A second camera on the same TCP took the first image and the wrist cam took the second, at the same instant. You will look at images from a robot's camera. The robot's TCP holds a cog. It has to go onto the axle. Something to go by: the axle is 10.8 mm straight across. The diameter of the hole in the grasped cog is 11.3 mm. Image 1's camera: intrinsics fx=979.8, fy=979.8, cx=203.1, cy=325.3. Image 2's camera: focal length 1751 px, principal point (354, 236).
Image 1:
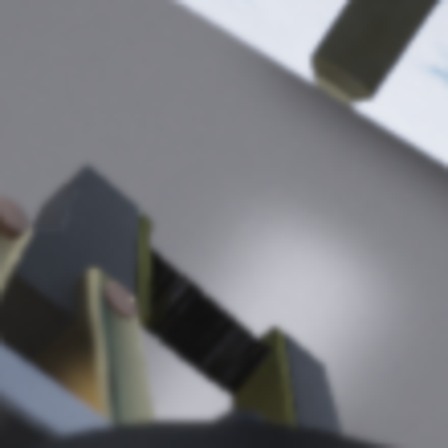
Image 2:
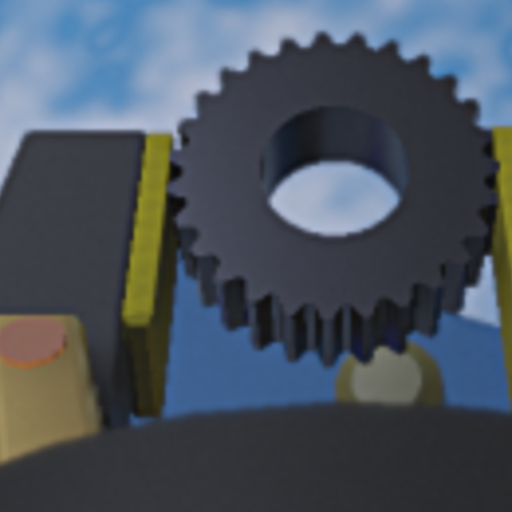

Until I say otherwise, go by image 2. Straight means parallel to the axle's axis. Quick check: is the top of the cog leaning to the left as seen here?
No.
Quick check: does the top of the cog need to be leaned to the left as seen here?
Yes.
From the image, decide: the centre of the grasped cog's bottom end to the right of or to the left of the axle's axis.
left
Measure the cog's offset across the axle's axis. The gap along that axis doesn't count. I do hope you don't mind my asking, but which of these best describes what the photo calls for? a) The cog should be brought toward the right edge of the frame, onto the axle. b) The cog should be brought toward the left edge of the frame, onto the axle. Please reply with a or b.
a
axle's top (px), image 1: (332, 90)
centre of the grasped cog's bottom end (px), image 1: (205, 291)
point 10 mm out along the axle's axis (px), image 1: (291, 151)
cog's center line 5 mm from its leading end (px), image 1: (182, 318)
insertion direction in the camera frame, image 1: [0.56, -0.82, -0.09]
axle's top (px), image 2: (386, 379)
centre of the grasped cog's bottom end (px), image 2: (335, 223)
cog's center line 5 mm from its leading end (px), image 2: (334, 192)
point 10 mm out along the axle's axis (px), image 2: (376, 337)
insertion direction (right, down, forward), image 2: [0.11, 0.46, 0.88]
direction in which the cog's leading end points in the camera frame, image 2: [0.00, 0.47, 0.88]
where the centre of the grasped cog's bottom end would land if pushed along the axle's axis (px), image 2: (376, 381)
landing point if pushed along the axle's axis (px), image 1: (338, 94)
